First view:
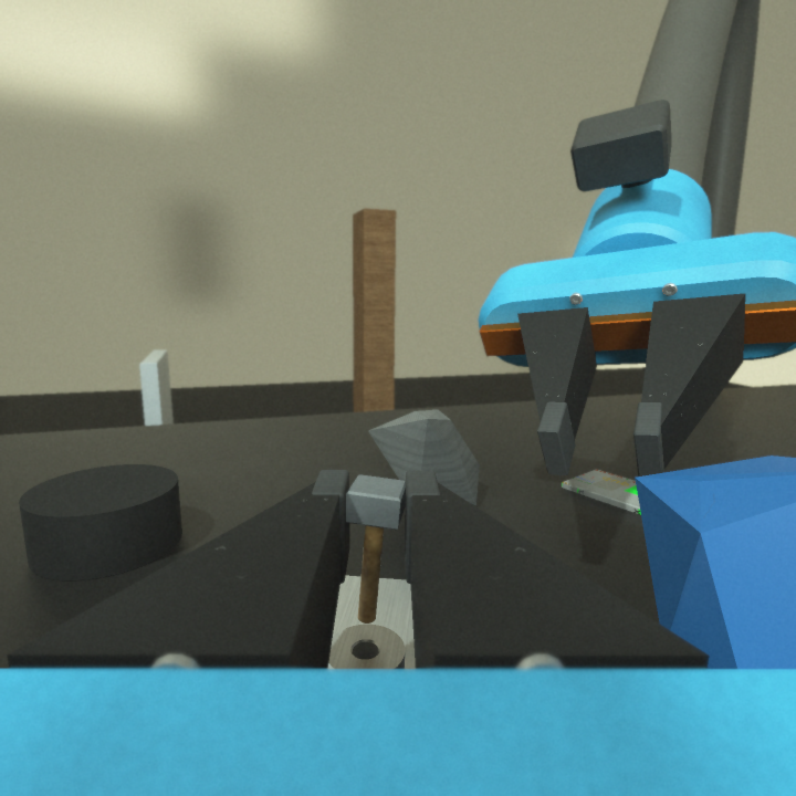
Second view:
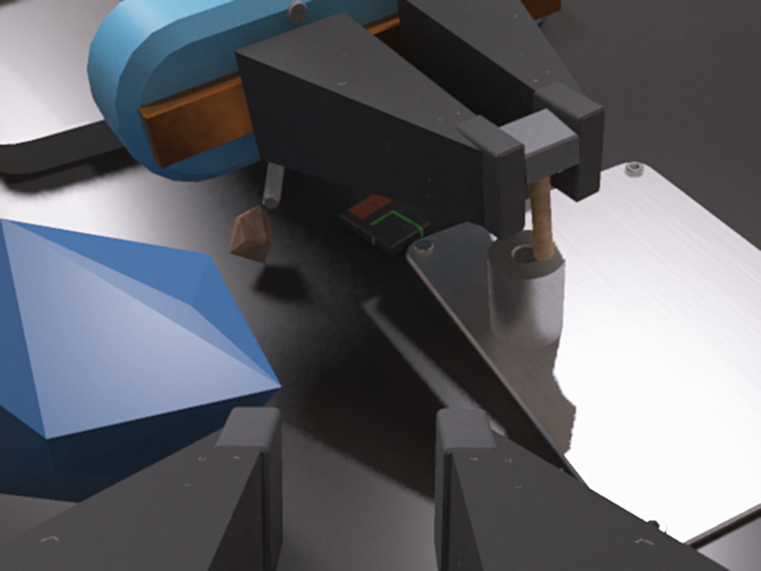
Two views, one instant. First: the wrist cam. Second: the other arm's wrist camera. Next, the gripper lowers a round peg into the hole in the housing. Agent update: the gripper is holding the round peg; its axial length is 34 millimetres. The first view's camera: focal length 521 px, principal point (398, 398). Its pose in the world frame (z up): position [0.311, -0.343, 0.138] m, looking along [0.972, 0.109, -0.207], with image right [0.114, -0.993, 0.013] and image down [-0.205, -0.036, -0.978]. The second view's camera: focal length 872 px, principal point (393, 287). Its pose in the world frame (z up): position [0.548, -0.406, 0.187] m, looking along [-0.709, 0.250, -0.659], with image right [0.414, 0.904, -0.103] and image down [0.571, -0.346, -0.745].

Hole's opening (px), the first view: (365, 649)
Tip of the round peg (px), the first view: (366, 619)
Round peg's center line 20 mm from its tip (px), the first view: (373, 541)
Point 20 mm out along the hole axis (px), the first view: (365, 569)
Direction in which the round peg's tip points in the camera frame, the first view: [-0.09, 0.98, 0.20]
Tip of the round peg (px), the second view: (543, 255)
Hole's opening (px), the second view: (526, 253)
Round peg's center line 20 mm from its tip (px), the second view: (539, 185)
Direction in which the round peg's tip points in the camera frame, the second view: [0.16, 0.71, 0.69]
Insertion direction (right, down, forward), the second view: [0.10, 0.74, 0.66]
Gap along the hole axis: 3.4 mm
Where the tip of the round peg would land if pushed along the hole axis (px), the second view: (543, 267)
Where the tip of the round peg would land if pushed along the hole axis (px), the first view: (366, 631)
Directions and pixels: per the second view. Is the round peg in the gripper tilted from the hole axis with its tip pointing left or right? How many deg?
Right, 3.1°
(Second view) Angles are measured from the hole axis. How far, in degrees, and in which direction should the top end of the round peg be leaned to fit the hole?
3.1° to the right
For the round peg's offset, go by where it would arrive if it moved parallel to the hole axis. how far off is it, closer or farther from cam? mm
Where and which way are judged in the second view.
closer, 4.7 mm
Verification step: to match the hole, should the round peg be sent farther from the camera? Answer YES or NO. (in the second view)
YES
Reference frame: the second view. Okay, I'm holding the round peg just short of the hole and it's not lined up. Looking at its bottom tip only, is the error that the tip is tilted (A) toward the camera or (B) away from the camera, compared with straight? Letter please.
B
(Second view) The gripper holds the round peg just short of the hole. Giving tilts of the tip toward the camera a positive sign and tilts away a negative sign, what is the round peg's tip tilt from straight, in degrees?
-3.2°
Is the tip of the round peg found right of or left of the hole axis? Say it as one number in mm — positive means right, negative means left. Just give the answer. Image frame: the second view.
+3.9
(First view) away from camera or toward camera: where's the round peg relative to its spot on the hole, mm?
away from camera, 6.1 mm
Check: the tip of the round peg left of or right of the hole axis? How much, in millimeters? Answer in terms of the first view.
Right, 0.2 mm
